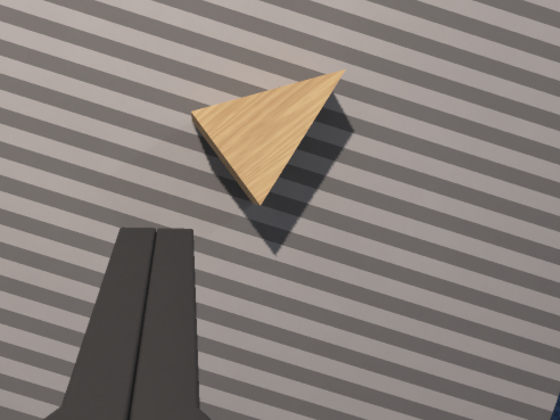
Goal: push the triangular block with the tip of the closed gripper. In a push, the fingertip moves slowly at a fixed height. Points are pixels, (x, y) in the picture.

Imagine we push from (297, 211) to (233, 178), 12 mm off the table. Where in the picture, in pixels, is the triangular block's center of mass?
(261, 132)

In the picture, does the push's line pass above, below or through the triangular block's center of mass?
Below it

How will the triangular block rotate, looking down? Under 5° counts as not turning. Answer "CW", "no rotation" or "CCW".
CW
